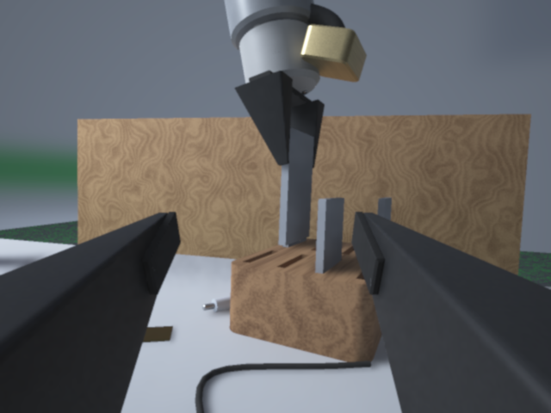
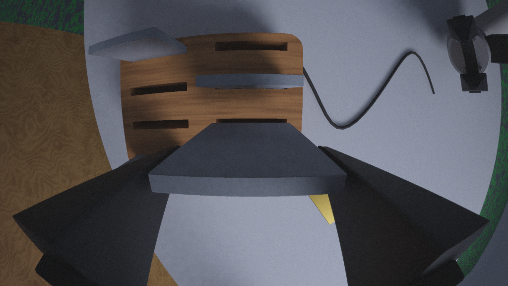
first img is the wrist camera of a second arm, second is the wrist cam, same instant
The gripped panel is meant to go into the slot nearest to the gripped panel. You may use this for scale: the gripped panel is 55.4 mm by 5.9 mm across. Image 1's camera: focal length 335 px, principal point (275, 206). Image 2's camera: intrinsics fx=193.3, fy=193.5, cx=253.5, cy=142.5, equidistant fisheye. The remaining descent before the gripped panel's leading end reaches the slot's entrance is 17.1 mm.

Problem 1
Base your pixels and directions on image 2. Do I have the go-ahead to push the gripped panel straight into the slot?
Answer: Yes. It's lined up and straight, so guide it straight in.
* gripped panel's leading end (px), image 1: (295, 240)
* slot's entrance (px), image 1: (294, 260)
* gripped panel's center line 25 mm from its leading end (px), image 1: (296, 211)
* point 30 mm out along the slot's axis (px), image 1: (295, 225)
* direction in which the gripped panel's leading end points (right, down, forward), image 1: [-0.04, 1.00, 0.07]
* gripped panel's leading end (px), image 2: (250, 126)
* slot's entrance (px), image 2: (251, 123)
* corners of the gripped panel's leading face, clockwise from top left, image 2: (212, 122), (289, 122), (289, 130), (212, 130)
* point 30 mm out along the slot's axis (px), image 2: (250, 130)
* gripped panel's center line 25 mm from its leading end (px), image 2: (250, 133)
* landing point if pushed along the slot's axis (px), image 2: (251, 122)
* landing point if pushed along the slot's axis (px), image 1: (294, 260)

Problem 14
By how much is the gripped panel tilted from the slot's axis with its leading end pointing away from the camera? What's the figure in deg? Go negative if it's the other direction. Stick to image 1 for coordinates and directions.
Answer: 0
